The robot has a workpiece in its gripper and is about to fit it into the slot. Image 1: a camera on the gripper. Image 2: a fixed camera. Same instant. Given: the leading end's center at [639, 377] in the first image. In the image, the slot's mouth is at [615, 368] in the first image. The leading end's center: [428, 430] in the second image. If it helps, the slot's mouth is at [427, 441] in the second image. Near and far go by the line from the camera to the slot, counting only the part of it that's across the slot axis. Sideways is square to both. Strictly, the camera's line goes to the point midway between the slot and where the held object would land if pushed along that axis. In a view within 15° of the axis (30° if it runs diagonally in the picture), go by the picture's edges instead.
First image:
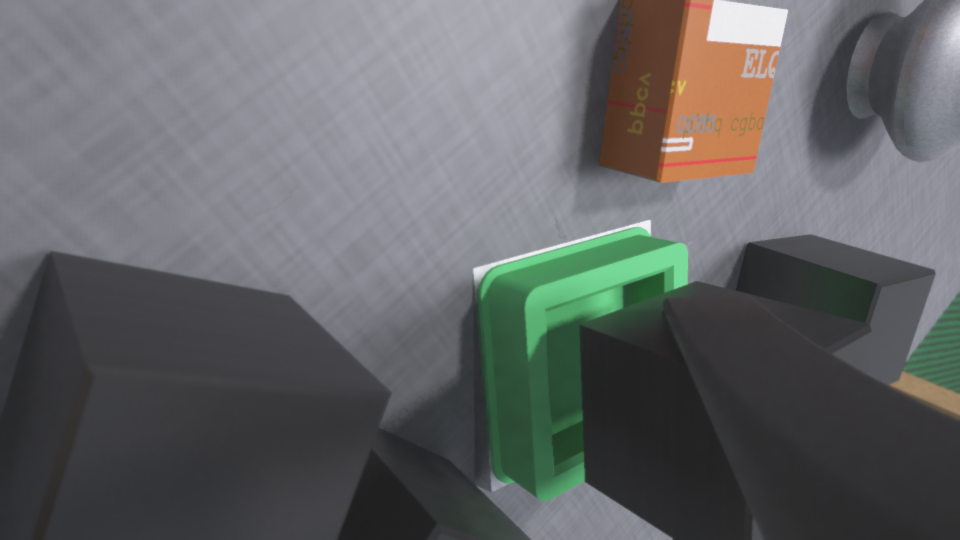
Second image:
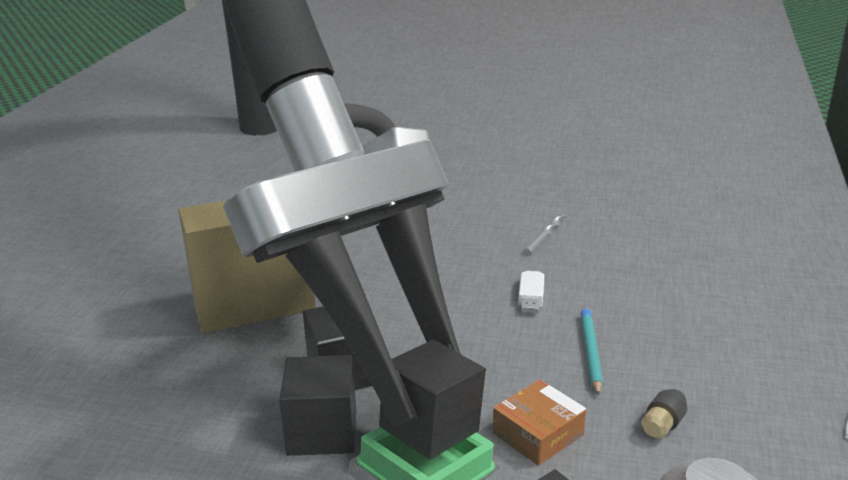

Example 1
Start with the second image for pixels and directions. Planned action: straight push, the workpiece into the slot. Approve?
Yes. It's lined up and straight, so push it straight in.
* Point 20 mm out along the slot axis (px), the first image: [681, 395]
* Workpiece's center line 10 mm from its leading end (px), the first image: [672, 391]
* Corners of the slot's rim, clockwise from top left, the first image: [550, 313], [669, 272], [668, 412], [558, 469]
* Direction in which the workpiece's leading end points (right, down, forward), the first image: [-0.58, -0.20, 0.79]
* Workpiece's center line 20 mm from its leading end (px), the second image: [431, 399]
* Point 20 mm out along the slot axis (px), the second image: [430, 411]
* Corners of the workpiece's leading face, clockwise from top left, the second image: [381, 427], [428, 402], [476, 432], [429, 460]
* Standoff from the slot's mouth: 8 mm
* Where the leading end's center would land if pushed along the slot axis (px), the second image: [427, 441]
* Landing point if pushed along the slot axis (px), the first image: [615, 367]
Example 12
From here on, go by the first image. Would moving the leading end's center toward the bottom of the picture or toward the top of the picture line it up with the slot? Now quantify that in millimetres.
0 mm
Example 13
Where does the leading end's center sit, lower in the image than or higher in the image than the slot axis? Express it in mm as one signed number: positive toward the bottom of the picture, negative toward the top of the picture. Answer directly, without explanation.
0
